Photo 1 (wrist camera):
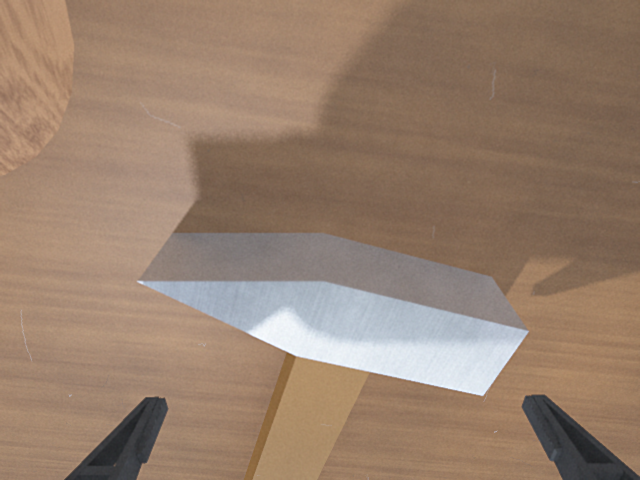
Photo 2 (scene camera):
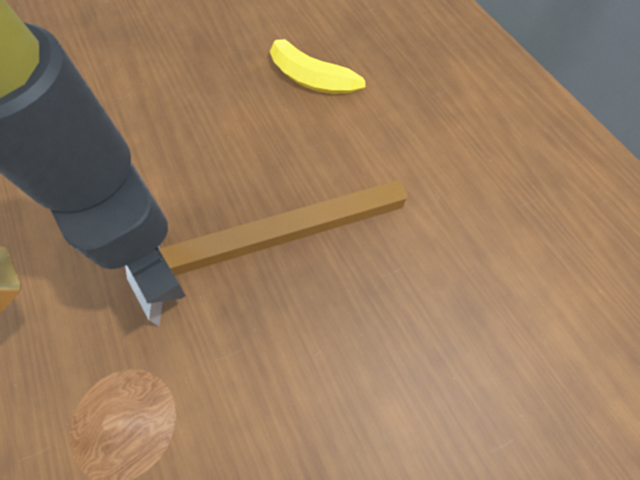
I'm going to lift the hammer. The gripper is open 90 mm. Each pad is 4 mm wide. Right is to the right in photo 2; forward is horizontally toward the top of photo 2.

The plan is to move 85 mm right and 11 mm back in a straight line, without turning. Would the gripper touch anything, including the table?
No
